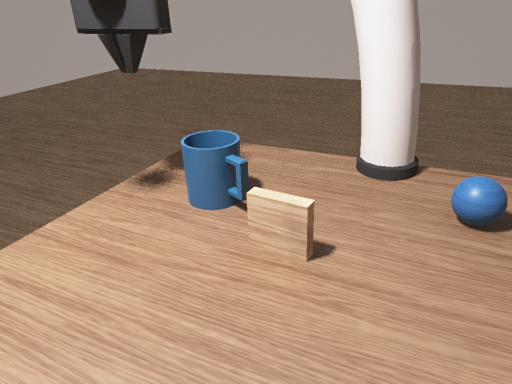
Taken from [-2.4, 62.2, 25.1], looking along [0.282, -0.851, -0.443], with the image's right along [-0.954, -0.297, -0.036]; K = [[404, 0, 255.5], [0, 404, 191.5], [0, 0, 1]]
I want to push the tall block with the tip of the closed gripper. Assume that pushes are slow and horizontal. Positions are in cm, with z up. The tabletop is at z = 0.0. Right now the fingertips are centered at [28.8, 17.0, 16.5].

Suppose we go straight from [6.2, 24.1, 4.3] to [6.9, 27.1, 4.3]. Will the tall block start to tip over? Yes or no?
Yes
